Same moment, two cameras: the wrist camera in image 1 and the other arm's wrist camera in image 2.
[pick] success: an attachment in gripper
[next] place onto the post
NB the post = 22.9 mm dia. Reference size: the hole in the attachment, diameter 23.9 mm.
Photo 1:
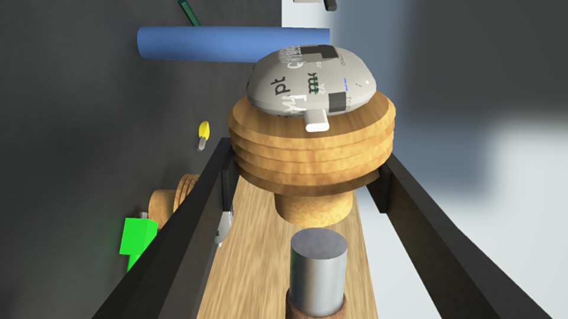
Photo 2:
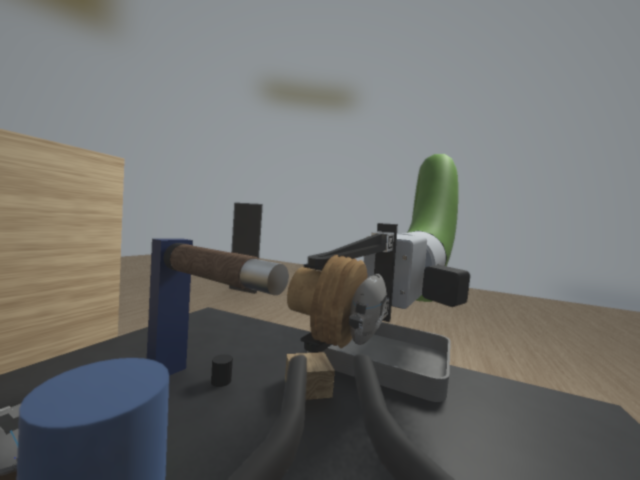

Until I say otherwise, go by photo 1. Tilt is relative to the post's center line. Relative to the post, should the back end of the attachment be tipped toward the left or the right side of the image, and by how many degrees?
Toward the right side, 3.8 degrees
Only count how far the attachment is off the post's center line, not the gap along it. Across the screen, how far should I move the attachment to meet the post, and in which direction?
3.0 mm to the right
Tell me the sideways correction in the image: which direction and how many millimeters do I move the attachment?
Right, 3.0 mm
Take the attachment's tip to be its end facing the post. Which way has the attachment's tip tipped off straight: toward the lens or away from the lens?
Away from the lens, by 10.2°.
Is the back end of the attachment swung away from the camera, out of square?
No
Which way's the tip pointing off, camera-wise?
Away from the camera.
